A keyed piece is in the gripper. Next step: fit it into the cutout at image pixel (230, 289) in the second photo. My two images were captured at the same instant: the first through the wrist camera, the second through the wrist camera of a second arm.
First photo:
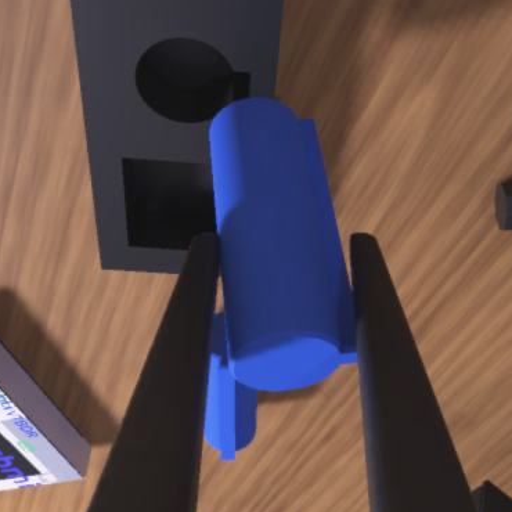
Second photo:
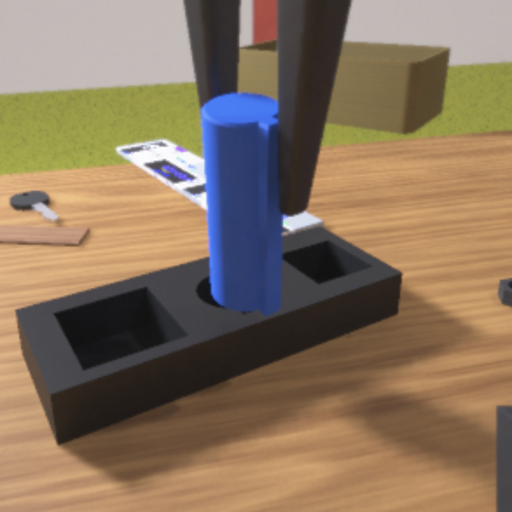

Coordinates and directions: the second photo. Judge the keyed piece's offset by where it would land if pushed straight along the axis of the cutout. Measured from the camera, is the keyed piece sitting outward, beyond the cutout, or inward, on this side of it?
Inward

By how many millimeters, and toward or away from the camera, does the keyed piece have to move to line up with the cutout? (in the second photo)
17.9 mm away from the camera.

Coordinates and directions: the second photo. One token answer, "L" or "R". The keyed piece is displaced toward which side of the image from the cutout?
R

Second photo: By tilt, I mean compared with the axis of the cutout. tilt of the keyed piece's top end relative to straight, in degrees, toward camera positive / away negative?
+10°

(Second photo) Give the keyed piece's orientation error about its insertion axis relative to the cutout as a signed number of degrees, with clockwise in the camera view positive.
-6°

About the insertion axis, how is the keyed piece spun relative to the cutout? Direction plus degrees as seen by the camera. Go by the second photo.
CCW 6°

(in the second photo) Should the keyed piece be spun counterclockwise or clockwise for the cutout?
Clockwise
